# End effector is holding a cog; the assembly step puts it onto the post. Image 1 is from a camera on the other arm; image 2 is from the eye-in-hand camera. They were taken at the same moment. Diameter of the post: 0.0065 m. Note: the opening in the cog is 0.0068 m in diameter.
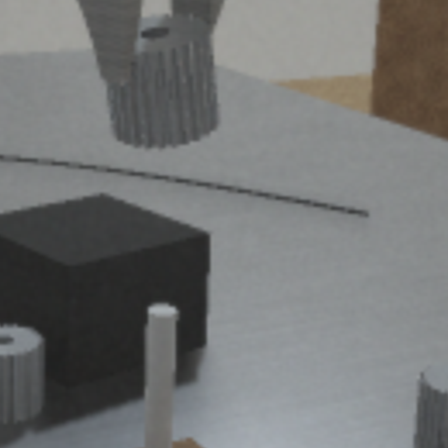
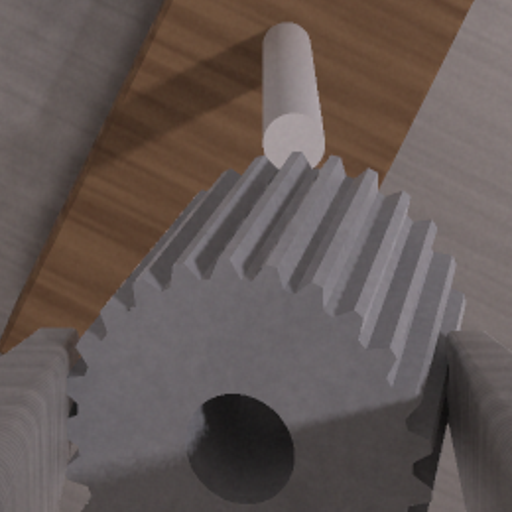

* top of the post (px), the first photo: (162, 310)
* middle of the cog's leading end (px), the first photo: (165, 126)
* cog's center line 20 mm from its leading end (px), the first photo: (155, 38)
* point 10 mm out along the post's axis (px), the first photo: (163, 267)
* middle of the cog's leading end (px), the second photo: (309, 304)
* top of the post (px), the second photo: (294, 143)
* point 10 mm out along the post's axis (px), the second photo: (296, 175)
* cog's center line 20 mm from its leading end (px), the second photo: (244, 439)
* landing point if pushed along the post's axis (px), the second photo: (296, 136)
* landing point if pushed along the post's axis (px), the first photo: (159, 309)

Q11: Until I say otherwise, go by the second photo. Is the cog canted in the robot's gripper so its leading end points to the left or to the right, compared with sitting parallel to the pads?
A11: right

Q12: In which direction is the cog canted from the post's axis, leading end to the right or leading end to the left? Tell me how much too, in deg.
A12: right, 13°

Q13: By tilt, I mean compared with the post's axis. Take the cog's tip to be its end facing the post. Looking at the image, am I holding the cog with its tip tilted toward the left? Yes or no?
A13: No

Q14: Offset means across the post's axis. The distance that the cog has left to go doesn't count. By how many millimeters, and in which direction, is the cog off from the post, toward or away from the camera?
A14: 0.8 mm toward the camera

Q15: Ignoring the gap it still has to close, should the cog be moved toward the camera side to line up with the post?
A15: No

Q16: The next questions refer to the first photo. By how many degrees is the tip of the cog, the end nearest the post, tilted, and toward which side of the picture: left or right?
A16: 7° to the right
